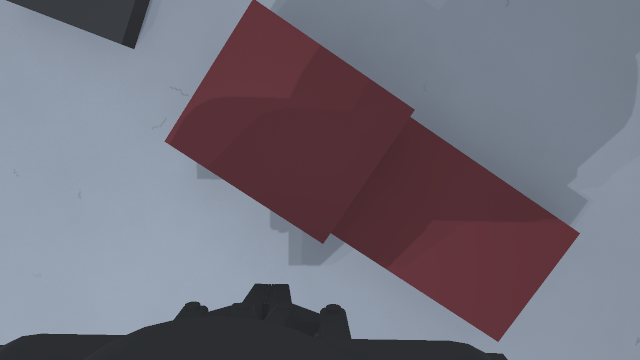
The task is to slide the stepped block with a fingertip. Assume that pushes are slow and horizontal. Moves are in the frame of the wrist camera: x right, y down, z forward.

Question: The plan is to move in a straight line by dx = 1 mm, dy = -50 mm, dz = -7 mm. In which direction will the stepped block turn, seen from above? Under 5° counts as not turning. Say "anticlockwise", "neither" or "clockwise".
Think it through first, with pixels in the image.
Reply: The push goes from (271, 302) to (273, 163).
In the image, it goes mostly up.
The center of mass is at (349, 162).
The push's line passes left of the center of mass.
Pushing up, left of the center of mass, turns it clockwise.
Answer: clockwise

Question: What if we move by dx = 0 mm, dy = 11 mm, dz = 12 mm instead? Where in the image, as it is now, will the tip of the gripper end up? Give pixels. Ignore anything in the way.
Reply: (274, 322)
